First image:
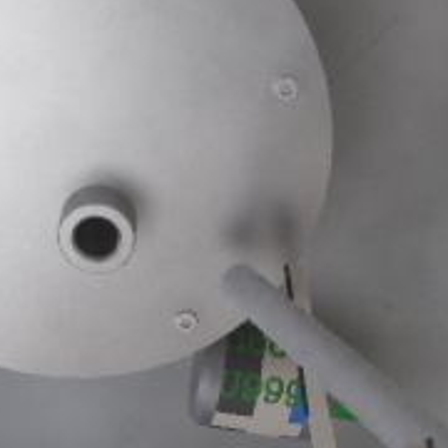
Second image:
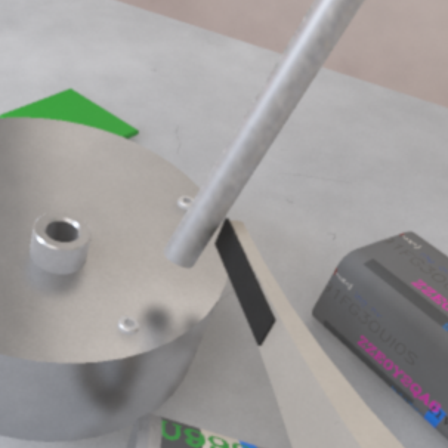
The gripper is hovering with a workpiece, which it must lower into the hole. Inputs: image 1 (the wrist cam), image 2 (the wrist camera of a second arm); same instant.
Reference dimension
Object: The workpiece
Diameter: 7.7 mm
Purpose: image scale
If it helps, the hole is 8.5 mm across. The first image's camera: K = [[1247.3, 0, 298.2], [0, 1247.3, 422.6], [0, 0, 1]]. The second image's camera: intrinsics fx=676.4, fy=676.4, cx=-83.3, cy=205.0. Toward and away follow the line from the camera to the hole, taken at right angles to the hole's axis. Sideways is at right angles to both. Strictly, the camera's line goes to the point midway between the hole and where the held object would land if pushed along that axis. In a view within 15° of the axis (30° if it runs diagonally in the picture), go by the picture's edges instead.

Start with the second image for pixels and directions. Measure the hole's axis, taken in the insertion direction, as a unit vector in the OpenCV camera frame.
[0.00, 0.76, 0.65]
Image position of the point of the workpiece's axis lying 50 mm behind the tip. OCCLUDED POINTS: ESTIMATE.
[296, 68]
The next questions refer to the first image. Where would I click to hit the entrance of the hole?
[96, 239]
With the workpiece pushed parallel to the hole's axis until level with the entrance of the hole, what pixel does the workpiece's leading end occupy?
[238, 277]
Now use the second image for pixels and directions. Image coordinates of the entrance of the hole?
[62, 229]
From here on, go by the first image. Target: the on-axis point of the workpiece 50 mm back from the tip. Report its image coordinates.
[332, 363]
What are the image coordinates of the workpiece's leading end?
[239, 283]
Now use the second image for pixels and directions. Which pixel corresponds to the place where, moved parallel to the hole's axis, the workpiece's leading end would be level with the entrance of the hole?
[175, 265]
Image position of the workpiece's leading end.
[178, 257]
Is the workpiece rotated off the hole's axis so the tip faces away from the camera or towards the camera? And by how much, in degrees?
towards, 14 degrees
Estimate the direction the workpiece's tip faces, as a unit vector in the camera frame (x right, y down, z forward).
[-0.28, 0.81, 0.51]
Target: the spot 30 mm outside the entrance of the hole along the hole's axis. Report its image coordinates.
[80, 133]
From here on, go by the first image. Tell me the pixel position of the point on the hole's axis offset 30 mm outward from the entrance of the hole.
[87, 312]
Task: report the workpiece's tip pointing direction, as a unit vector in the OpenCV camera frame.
[-0.34, -0.36, 0.87]
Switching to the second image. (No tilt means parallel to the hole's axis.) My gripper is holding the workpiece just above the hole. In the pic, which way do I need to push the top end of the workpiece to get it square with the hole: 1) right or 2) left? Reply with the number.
2
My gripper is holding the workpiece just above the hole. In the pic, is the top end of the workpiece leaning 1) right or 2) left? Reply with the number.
1
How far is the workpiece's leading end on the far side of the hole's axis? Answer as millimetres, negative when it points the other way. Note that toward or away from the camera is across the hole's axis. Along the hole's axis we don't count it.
-2.1
